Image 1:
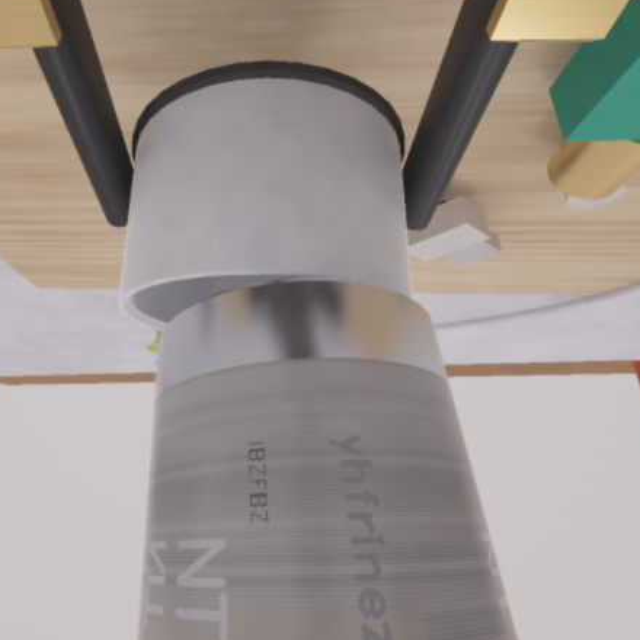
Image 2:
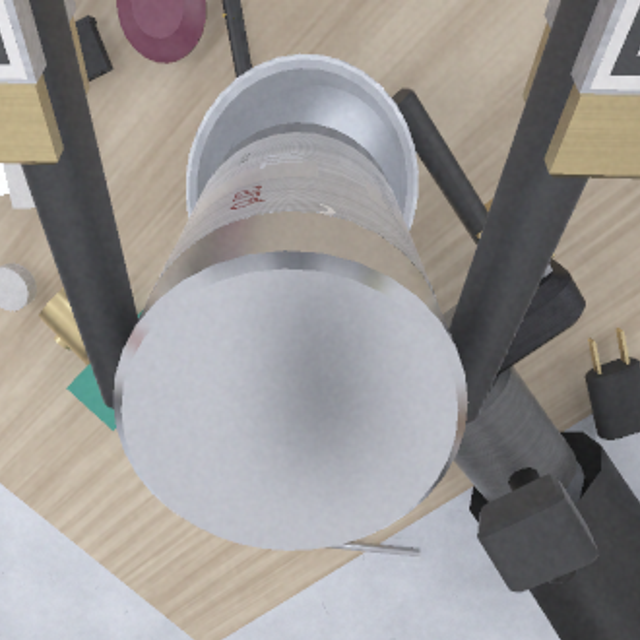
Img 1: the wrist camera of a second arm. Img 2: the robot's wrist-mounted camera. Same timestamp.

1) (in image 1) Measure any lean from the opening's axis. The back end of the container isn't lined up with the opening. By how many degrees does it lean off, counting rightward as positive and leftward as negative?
+4.2°
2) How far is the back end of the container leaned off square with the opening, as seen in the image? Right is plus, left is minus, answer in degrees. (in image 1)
4.2°
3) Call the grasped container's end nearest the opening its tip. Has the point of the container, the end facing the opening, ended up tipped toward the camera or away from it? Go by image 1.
Away from it
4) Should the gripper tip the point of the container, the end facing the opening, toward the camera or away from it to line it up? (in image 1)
Toward the camera
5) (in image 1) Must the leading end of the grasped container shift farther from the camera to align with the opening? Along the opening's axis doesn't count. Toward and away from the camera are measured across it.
Yes
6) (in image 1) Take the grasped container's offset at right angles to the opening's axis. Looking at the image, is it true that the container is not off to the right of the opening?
No
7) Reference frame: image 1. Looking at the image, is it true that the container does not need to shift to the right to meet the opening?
Yes
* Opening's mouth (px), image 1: (262, 318)
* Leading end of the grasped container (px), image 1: (291, 340)
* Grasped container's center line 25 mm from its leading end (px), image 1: (301, 447)
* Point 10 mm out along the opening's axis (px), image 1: (262, 355)
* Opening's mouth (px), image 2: (298, 196)
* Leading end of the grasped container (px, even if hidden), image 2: (295, 236)
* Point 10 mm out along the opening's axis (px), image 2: (295, 198)
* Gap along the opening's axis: 7.4 mm
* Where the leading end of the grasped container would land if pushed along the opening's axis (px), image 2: (298, 234)
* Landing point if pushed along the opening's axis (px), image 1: (291, 311)
